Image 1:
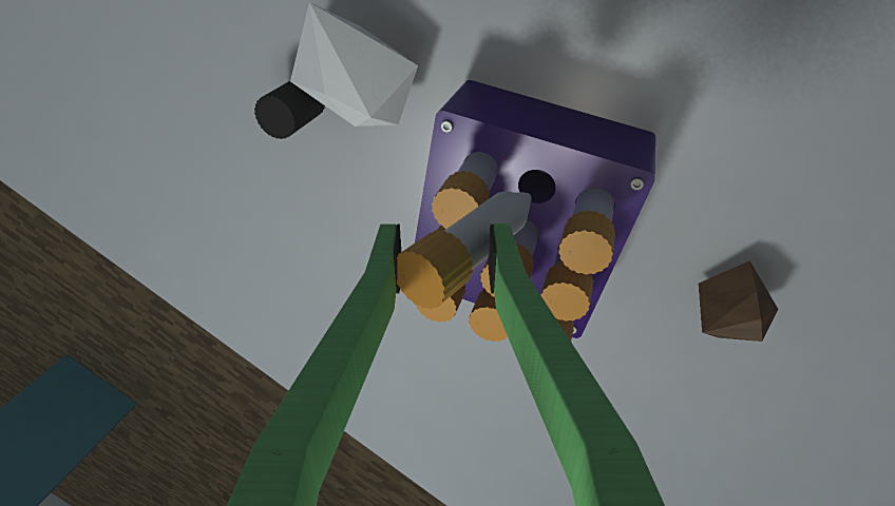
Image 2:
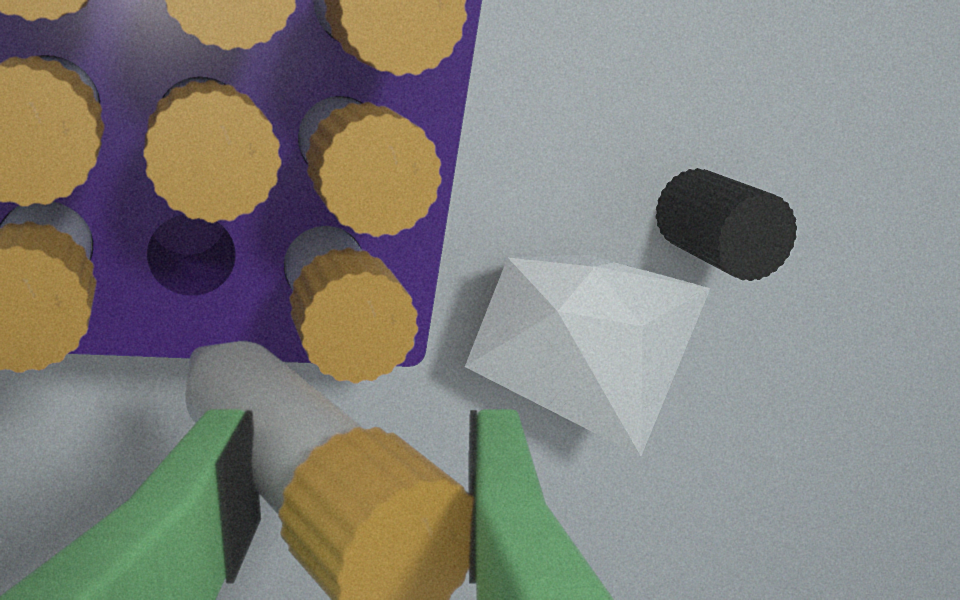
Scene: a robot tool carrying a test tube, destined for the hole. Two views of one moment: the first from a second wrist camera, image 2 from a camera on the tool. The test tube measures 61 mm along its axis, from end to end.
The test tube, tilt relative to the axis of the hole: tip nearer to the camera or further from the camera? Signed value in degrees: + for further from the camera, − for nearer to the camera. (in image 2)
-2
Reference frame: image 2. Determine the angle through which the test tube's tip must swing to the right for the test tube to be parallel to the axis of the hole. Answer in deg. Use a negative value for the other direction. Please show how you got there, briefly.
Tip at (201, 357)
50 mm back along its center line: (361, 508)
If it were straight, that would be at (221, 531)
The difference has a component of 143.9 px to the right
At about 9.25 px/mm, that's 143.9 / 9.25 = 15.6 mm
Its tail end leans asin(15.6 / 50) = 18° that way, so its tip points to the left
=> 18
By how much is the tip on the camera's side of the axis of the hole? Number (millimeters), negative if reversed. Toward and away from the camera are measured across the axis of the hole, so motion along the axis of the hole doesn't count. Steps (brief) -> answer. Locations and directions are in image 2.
Image 2: tip at (201, 357), hole at (191, 255)
Image 1: tip at (526, 197), hole at (536, 186)
Let g be the gap along the axis, d the offset away from image 2's camera, and s the offset to the right in image 2
s ≈ -0.4 mm
In image 2 it looks 15.8 mm out along the axis: 0.27 g + 0.96 d = 15.8
In image 1 it looks 4.7 mm out along the axis: 0.48 g - 0.85 d + 0.21 s = 4.7
Solving: g = 26.1 mm, d = 9.1 mm
=> -9.1
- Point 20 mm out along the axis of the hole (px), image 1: (527, 211)
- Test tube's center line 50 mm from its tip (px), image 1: (442, 262)
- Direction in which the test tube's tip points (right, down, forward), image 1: [0.59, -0.44, 0.68]
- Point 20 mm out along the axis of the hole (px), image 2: (196, 290)
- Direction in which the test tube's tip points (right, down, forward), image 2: [-0.59, -0.30, 0.75]
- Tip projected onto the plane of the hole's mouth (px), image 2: (195, 304)
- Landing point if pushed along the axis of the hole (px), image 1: (539, 166)
